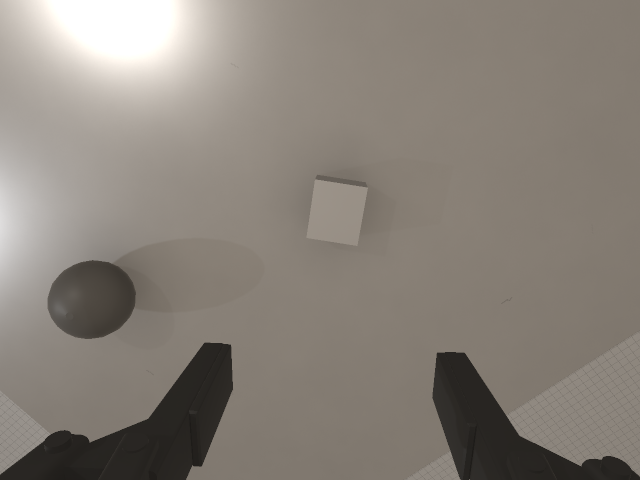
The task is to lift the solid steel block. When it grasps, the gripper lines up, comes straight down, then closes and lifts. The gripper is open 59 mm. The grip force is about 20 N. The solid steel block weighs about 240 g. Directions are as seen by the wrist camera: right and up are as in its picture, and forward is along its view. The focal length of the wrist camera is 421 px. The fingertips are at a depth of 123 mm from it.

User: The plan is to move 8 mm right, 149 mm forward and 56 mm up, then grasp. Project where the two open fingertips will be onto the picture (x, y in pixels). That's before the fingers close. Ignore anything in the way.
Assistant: (292, 210) and (383, 213)

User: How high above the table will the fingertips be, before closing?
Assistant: 16 mm

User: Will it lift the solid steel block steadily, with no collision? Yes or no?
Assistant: Yes

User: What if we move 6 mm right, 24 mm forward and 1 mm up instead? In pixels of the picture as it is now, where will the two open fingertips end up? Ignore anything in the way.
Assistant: (264, 343) and (433, 349)

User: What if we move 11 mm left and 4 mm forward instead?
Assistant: (198, 362) and (392, 370)

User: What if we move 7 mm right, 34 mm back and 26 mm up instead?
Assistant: (231, 292) and (511, 302)
